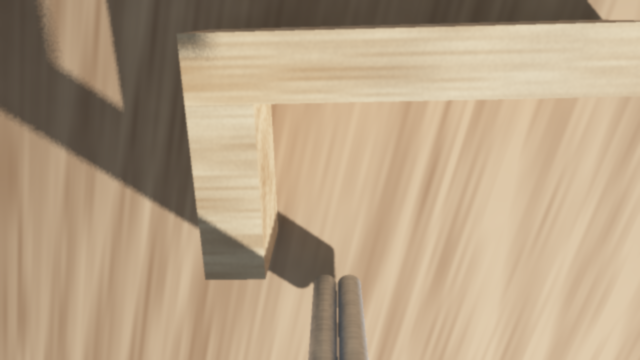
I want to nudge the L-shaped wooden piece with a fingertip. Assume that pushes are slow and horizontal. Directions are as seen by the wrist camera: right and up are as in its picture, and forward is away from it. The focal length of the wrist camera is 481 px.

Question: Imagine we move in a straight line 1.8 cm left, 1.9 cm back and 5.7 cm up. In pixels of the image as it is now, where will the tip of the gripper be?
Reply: [265, 78]

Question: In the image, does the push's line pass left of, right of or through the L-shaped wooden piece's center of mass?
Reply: Left of it

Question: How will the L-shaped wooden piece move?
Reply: It slides, and turns clockwise by about 10° (seen from above).

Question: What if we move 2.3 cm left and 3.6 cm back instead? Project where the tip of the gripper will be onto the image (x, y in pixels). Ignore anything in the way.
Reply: [230, 341]
